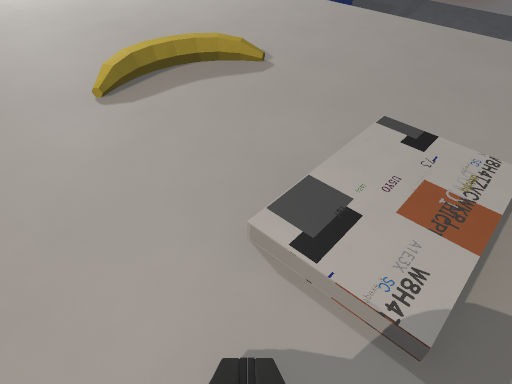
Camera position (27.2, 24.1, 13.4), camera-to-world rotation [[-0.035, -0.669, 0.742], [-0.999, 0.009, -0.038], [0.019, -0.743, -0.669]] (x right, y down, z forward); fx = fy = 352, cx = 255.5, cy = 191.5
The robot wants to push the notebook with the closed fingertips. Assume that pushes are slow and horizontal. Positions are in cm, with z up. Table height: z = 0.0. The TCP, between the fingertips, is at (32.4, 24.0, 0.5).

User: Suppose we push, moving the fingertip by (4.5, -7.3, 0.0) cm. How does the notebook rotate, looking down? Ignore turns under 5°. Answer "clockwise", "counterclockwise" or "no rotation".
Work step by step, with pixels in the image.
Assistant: The push goes from (247, 365) to (404, 259).
In the image, it goes mostly right.
The center of mass is at (396, 201).
The push's line passes below the center of mass.
Pushing right, below the center of mass, turns it counterclockwise.
Answer: counterclockwise

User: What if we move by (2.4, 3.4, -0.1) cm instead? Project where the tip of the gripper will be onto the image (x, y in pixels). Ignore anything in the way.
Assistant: (160, 308)

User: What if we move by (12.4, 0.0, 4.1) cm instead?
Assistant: (243, 95)
